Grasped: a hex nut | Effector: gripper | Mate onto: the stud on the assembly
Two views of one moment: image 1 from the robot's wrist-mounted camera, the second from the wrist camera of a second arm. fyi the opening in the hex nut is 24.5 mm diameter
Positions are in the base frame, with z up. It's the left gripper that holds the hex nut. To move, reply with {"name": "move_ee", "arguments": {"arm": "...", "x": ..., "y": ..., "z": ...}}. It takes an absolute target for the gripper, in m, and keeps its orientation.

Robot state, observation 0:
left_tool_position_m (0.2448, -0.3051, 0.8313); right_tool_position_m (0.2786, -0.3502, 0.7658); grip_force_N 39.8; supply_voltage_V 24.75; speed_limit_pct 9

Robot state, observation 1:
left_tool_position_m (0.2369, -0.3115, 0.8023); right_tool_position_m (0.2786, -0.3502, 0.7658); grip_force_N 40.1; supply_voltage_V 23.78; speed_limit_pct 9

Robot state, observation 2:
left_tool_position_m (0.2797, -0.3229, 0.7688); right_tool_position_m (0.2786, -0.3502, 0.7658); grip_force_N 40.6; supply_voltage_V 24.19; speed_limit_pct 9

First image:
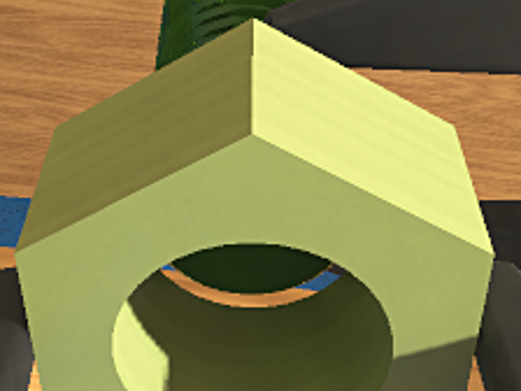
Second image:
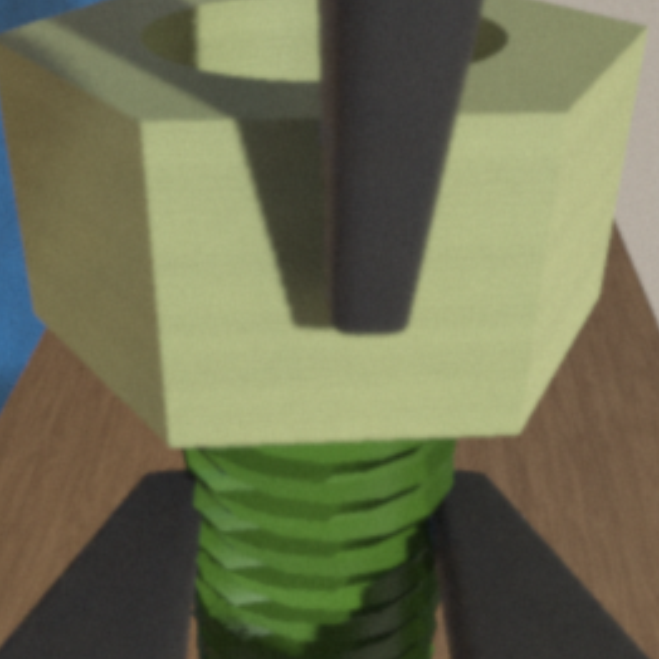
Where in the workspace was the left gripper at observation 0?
(0.2448, -0.3051, 0.8313)
